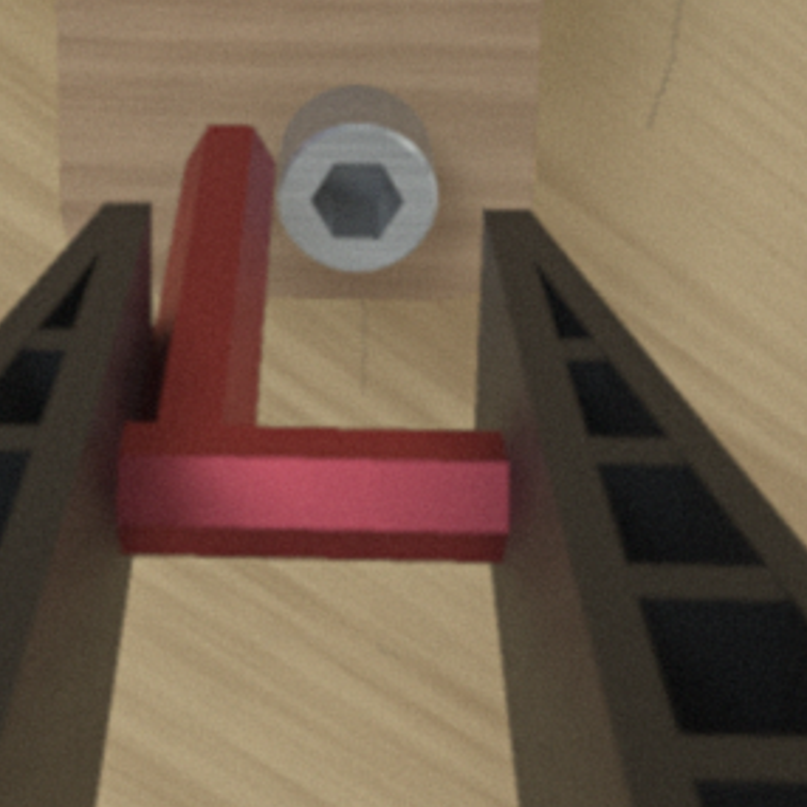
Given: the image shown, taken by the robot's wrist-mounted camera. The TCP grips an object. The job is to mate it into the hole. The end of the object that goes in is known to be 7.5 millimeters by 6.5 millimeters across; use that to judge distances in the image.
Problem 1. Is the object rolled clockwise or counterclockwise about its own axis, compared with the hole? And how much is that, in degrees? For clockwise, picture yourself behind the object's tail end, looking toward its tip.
0°
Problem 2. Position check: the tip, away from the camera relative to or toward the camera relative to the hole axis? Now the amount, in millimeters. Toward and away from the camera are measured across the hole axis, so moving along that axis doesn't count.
Toward, 3.3 mm
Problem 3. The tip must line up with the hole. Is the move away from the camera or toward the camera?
Away
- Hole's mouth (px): [357, 200]
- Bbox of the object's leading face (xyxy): [194, 127, 267, 190]
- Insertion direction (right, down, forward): [0.02, -0.28, 0.96]
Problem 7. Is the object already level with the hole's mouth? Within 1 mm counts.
Yes
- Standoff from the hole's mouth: 0.2 mm
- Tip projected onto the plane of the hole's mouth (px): [231, 158]
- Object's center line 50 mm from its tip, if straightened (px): [190, 473]
